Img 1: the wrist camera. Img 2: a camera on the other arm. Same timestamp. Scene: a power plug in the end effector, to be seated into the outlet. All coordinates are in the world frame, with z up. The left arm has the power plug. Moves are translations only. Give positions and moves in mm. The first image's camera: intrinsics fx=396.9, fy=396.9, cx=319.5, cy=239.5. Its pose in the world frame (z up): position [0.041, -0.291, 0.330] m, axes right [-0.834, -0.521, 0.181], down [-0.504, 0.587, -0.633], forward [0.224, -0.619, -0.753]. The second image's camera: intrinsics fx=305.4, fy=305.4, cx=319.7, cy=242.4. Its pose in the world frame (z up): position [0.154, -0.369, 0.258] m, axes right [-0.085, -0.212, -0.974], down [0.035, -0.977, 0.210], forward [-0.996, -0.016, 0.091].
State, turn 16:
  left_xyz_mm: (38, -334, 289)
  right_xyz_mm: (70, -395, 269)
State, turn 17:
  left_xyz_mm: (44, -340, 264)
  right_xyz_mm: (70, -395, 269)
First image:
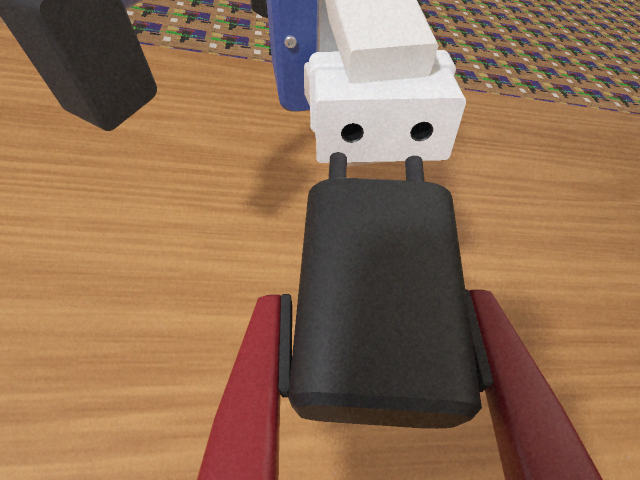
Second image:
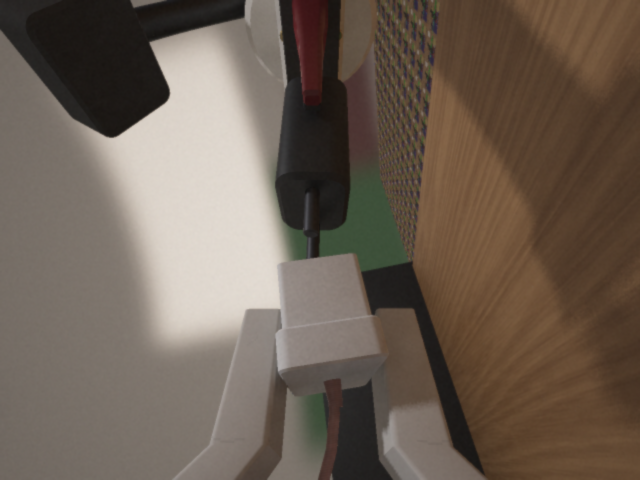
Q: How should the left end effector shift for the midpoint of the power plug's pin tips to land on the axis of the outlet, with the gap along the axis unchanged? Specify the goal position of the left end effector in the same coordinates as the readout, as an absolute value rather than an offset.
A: (40, -342, 265)
